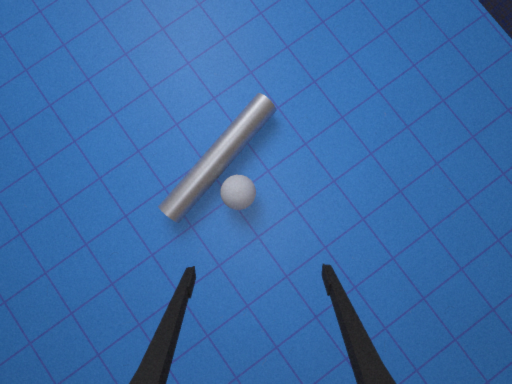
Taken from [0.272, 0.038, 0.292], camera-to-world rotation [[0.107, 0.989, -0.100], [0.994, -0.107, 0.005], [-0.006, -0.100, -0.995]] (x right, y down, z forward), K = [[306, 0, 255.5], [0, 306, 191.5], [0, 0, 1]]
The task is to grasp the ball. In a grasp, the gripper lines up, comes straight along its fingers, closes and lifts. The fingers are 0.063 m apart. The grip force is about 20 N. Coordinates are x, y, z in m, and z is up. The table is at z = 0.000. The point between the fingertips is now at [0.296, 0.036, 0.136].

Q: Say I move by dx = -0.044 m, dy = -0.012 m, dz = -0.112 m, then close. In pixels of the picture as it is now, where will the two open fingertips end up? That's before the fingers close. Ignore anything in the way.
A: [203, 201] and [275, 200]

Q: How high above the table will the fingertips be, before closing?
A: 0.024 m

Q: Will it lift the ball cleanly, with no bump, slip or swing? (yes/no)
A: no

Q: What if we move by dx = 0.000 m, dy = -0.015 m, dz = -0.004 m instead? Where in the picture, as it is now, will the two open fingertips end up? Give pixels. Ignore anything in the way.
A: [168, 273] and [291, 271]

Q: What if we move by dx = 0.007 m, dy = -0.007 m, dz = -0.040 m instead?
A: [198, 274] and [299, 272]

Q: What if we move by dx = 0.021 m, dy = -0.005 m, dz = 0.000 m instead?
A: [188, 315] and [316, 312]

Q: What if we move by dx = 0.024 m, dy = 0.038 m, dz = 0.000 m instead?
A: [276, 311] and [404, 309]
